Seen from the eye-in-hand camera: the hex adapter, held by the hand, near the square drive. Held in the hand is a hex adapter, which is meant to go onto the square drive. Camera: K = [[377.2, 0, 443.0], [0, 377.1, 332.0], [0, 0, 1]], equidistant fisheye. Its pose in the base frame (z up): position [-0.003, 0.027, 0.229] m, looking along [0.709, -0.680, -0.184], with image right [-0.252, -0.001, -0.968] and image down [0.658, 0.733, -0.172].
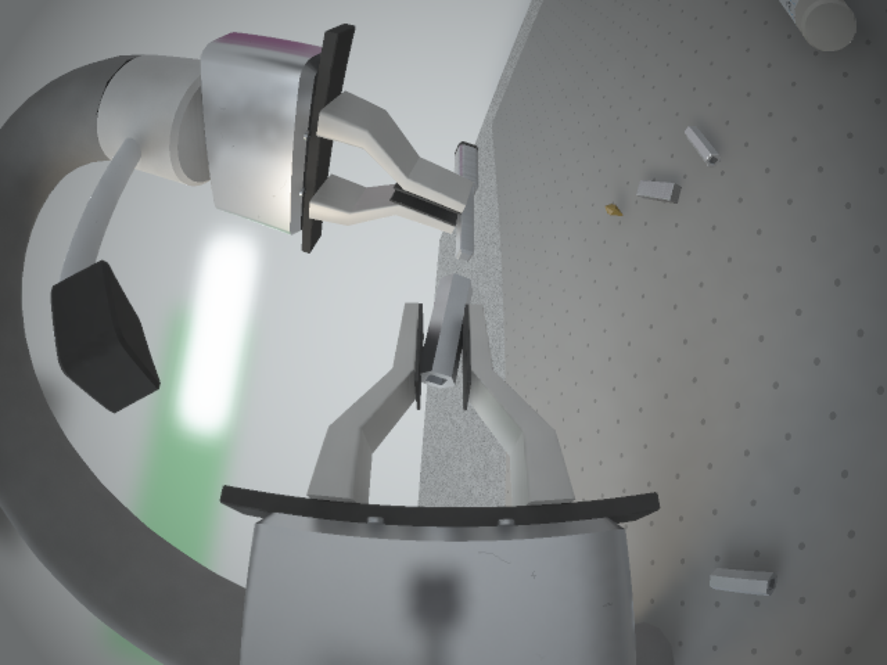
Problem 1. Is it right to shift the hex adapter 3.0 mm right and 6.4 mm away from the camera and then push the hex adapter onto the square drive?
Not yet. That move goes the wrong way. Swing the hex adapter's back end 7.7° right, pivoting on its leading end. Move the hex adapter 3.0 mm right and 6.4 mm toward the camera. Then guide it straight on.
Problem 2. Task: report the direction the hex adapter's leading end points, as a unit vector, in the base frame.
[-0.24, -0.96, -0.13]
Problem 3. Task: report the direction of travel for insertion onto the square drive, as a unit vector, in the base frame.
[-0.21, -0.98, 0.00]
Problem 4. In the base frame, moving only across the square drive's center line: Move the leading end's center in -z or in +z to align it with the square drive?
-z
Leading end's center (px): [456, 283]
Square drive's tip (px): [464, 256]
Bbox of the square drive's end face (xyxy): [456, 251, 472, 262]
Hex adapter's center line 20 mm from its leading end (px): [448, 323]
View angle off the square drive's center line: 47.2°
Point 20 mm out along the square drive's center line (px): [463, 294]
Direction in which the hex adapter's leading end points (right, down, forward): [0.18, -0.84, 0.51]
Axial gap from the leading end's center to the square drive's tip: 9.7 mm
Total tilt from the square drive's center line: 7.7°
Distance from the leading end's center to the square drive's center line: 7.1 mm
